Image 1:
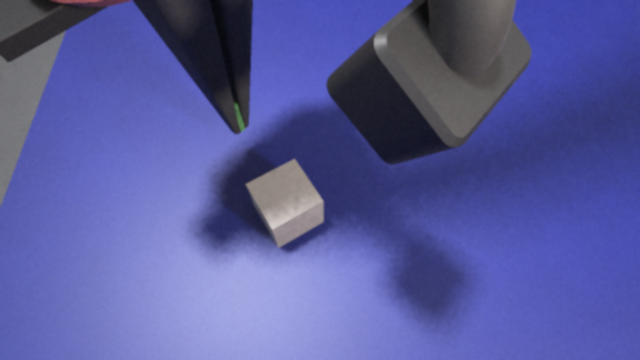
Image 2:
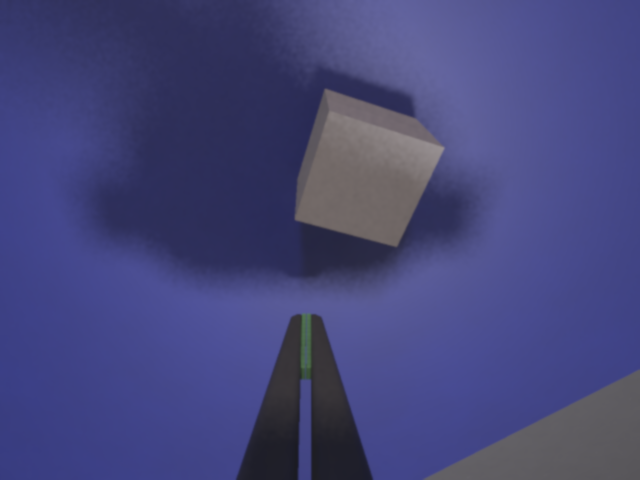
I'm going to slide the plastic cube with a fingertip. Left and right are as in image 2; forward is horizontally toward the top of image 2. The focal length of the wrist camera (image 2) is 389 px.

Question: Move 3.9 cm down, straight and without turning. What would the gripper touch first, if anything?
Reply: The table

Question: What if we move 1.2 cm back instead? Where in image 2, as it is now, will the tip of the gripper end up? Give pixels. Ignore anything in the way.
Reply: [306, 346]

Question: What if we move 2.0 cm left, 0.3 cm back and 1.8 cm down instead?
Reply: [251, 291]
